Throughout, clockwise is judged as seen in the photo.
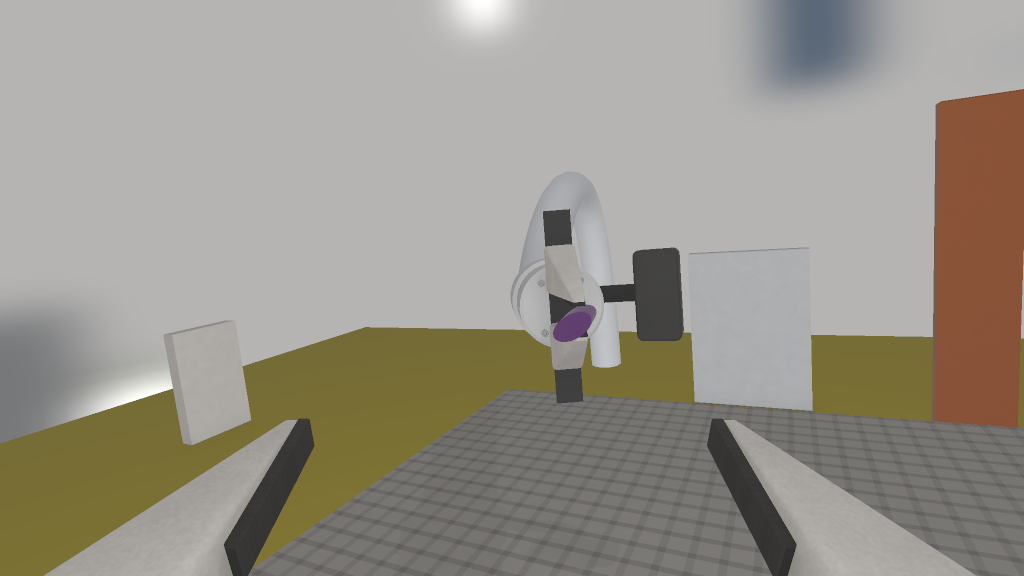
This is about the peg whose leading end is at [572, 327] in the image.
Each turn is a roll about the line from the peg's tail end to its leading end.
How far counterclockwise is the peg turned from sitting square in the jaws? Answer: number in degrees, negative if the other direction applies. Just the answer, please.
28
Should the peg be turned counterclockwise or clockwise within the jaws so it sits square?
clockwise
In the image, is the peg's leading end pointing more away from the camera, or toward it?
toward
